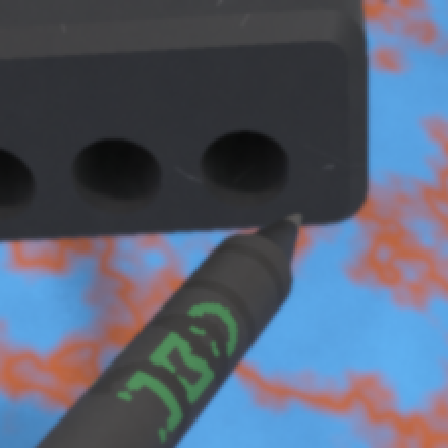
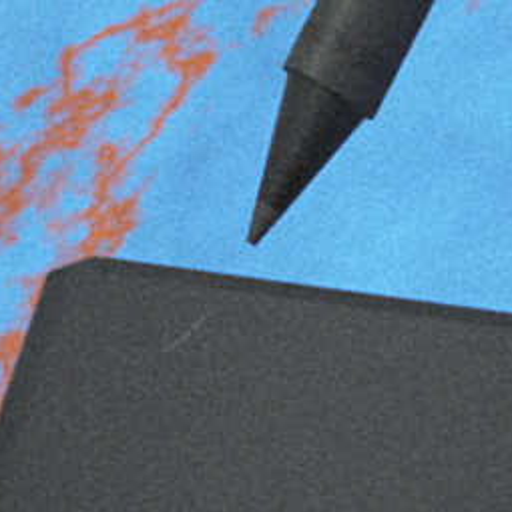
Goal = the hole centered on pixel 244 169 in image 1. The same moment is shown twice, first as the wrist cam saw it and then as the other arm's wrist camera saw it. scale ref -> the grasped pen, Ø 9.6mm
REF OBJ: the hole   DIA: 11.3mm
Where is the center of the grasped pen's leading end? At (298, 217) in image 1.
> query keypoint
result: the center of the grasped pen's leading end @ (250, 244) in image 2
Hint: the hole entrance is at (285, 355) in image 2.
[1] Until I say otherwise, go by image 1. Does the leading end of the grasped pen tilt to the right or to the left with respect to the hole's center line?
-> Right
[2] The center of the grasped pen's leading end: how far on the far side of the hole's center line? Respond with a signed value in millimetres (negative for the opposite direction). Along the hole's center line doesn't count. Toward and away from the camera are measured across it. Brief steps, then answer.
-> Image 1: leading end at (298, 217), hole at (244, 169)
Image 2: leading end at (250, 244), hole at (285, 355)
Let g be the gap along the axis, d the offset away from image 1's camera, and s the offset to the right in image 1
s ≈ 6.3 mm
In image 1 it looks 5.4 mm out along the axis: 0.59 g + 0.81 d - 0.02 s = 5.4
In image 2 it looks 9.2 mm out along the axis: 0.95 g - 0.28 d - 0.15 s = 9.2
Solving: g = 10.4 mm, d = -0.8 mm
Answer: -0.8
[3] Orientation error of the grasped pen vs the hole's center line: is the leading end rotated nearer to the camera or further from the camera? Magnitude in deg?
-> 15° further
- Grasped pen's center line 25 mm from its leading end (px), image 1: (221, 309)
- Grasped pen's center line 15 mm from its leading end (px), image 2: (322, 104)
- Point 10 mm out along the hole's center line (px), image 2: (312, 259)
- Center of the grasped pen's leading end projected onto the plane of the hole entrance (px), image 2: (220, 343)
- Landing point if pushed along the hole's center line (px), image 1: (296, 163)
